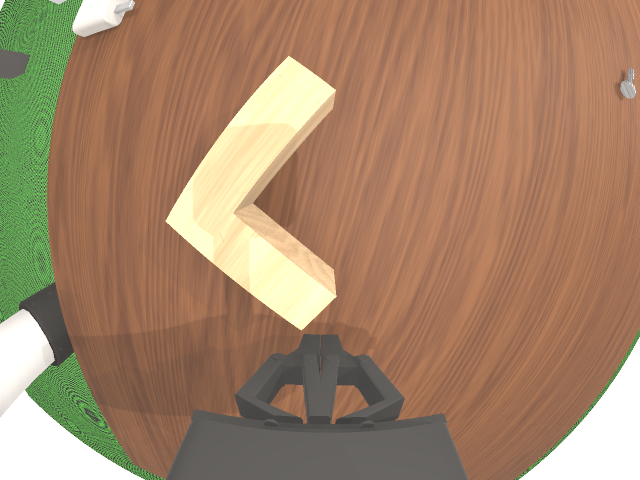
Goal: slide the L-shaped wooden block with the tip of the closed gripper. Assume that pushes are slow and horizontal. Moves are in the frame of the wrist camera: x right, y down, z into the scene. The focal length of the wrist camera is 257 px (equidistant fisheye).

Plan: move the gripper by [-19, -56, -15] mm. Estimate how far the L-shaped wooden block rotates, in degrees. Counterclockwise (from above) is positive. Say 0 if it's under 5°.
0
